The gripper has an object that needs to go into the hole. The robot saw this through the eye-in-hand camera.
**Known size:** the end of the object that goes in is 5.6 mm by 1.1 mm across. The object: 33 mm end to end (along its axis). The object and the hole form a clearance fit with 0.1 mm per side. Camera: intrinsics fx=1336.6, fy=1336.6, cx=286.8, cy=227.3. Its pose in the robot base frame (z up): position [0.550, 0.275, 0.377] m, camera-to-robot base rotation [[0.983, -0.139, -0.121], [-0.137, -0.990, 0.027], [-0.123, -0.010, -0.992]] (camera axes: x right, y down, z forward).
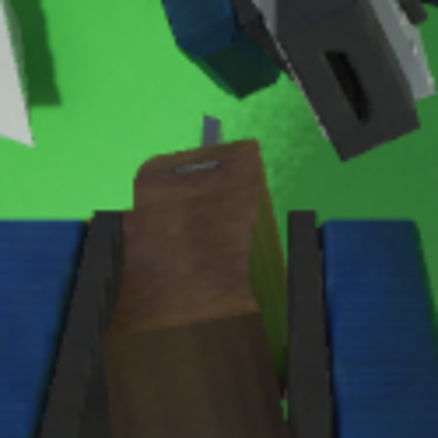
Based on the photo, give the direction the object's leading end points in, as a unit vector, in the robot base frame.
[-0.06, 0.49, -0.87]

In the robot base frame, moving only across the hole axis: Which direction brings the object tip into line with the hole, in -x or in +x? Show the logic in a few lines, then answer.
Move right ≈ 9.2 mm, along [0.99, -0.11, -0.12]
Move away from the camera ≈ -4.0 mm, along [-0.15, -0.86, -0.49]
x: 9.2 × 0.99 + -4.0 × -0.15 = 9.7 mm
So: +x

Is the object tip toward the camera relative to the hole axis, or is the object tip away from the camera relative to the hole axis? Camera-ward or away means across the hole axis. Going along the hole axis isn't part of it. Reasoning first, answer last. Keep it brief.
Leading end at [219, 143], hole at [349, 85]
Gap along the axis ≈ 0.2 mm
Pushed straight in, it lands at [219, 142]
Its miss has a component of 53.0 px away from the camera
Scale that way ≈ 13.22 px/mm
Offset = 53.0 / 13.22 = 4.0 mm
So: Away

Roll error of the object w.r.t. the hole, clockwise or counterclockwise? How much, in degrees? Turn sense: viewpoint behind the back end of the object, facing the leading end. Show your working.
Across its leading end, its midline runs from [213, 144] to [225, 142]
Matched to the hole, that would run from [214, 146] to [225, 140]
So it's rolled about 15° clockwise
So: Clockwise, 15°

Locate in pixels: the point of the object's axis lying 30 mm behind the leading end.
[201, 387]

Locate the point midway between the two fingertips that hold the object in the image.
[207, 302]

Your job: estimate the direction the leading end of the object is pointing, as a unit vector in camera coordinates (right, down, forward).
[-0.01, -0.46, 0.89]

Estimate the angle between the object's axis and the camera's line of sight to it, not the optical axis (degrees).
24°

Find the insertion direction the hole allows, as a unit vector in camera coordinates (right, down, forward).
[-0.01, -0.48, 0.88]

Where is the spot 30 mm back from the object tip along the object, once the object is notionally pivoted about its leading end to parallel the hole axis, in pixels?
[201, 397]

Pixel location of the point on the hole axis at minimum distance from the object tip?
[349, 86]
